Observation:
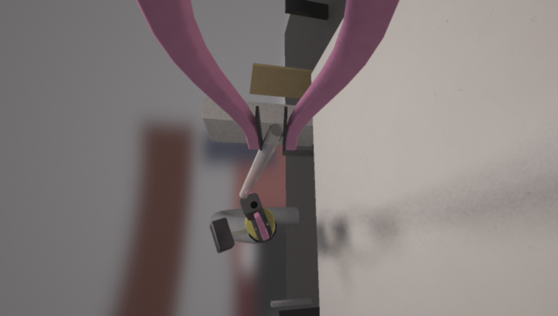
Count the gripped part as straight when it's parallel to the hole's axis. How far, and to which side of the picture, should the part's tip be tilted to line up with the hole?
16° to the right

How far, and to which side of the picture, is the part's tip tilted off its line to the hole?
16° to the left

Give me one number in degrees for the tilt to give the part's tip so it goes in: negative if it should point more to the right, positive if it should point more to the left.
-16°

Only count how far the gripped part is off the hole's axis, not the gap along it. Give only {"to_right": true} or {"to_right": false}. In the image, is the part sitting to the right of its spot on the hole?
{"to_right": false}

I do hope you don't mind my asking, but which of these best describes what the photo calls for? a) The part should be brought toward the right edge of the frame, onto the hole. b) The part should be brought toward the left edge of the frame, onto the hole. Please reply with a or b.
a

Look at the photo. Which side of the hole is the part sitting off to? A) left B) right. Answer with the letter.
A
